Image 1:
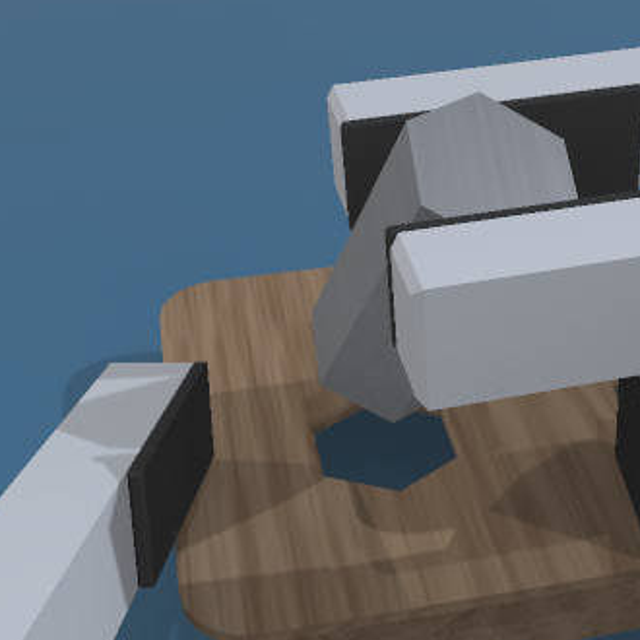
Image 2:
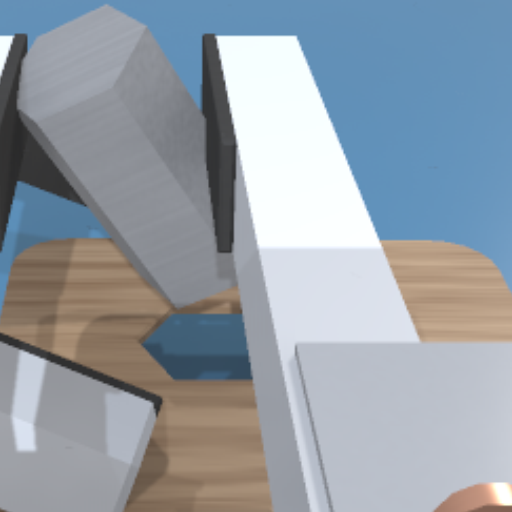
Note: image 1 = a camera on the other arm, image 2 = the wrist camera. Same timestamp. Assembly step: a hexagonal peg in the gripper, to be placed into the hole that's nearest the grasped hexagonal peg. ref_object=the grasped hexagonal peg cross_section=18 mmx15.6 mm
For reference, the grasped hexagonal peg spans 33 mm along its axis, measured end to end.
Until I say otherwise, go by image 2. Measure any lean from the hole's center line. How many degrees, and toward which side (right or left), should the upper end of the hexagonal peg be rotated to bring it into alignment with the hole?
26° to the right
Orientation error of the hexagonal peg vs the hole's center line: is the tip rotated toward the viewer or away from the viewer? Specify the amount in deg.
away, 18°
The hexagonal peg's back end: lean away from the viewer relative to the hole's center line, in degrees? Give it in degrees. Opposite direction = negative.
-18
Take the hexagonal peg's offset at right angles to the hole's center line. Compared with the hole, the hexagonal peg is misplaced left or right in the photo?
Left
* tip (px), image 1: (382, 351)
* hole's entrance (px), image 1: (384, 439)
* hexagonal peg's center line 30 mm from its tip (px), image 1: (482, 190)
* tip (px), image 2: (204, 248)
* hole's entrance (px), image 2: (209, 339)
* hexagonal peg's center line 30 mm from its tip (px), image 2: (86, 80)
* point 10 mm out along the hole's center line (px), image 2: (211, 271)
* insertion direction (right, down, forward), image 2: [0.00, 0.93, 0.38]
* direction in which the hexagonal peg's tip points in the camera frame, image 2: [0.46, 0.70, 0.55]
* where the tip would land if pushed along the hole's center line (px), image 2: (202, 339)
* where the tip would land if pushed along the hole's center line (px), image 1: (386, 444)
